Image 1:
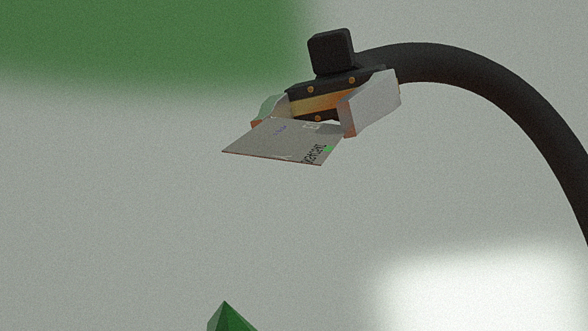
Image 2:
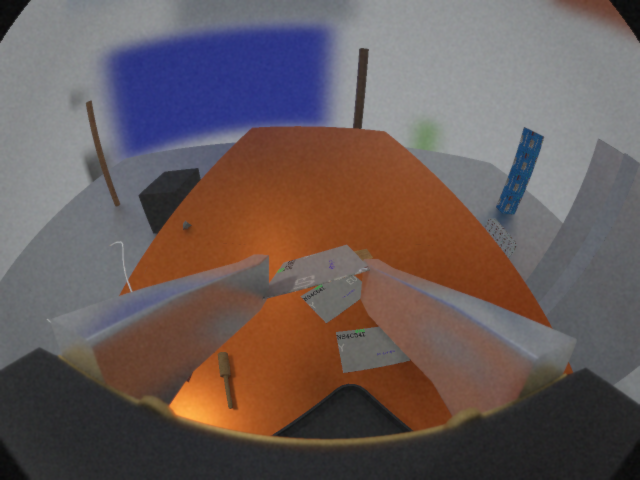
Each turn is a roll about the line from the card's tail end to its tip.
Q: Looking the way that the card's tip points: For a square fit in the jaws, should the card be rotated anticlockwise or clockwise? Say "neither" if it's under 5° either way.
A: Clockwise
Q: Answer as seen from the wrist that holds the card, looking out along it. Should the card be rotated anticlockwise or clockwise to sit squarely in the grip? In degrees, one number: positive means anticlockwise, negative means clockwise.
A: -18
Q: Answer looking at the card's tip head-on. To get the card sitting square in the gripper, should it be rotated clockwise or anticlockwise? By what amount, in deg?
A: Anticlockwise, 18°
